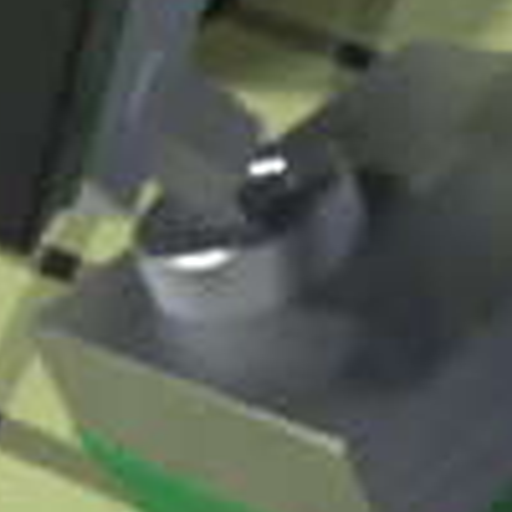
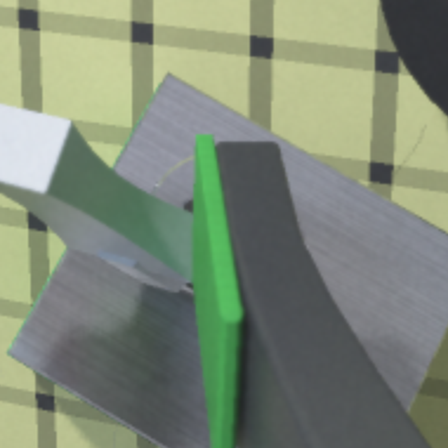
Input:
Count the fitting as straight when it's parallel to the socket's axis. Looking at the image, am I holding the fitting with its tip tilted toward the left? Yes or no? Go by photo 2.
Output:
No
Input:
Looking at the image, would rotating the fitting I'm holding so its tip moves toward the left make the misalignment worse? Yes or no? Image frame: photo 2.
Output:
No
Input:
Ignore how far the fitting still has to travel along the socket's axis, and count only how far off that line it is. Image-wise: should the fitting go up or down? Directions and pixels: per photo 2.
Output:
Up
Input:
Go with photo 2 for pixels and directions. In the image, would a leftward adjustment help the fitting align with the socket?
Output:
No
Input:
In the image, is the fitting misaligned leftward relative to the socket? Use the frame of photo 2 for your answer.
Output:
Yes
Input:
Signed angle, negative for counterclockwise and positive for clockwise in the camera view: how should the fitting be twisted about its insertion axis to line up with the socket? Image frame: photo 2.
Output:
11°
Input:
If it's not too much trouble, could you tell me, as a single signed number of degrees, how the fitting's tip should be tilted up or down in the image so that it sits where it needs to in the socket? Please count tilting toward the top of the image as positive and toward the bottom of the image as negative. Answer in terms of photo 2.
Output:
+13°
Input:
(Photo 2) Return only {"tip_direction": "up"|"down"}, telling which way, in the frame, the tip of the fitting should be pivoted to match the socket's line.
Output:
{"tip_direction": "up"}
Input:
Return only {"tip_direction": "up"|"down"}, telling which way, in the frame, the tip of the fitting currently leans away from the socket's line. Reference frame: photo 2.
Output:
{"tip_direction": "down"}
